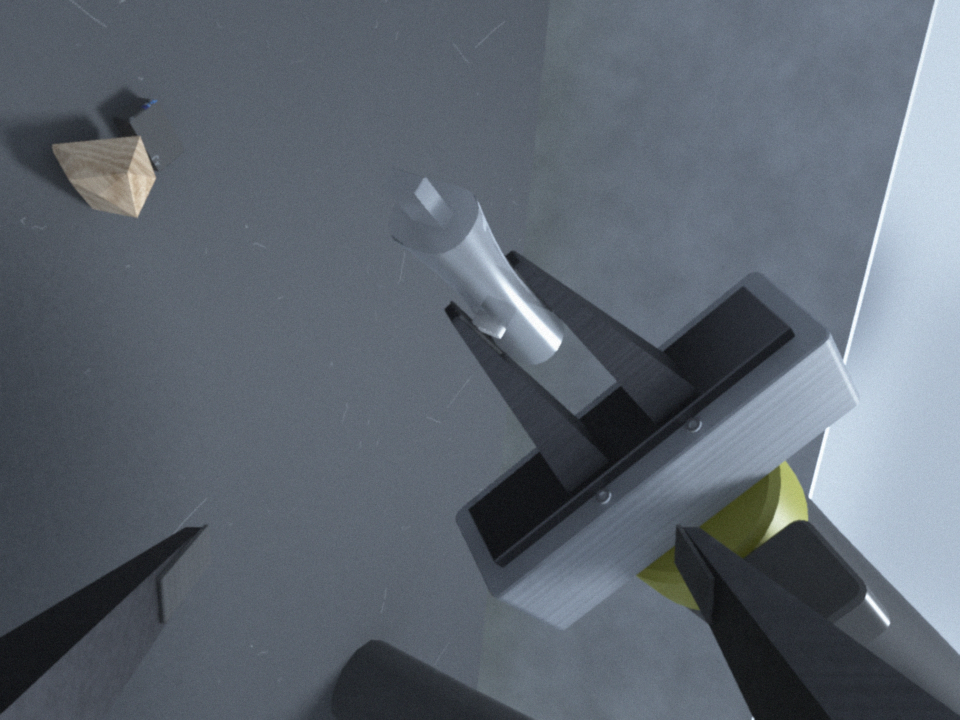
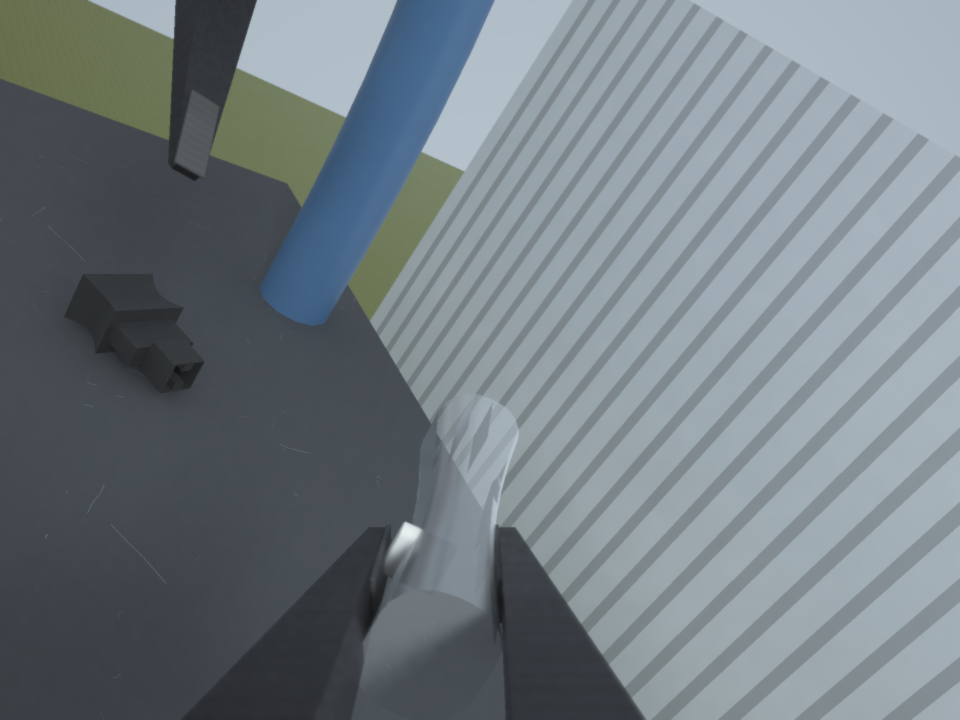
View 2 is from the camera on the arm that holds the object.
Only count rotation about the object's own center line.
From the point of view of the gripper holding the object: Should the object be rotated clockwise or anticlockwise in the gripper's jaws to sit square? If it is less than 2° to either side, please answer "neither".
Anticlockwise
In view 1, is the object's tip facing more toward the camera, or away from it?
Toward
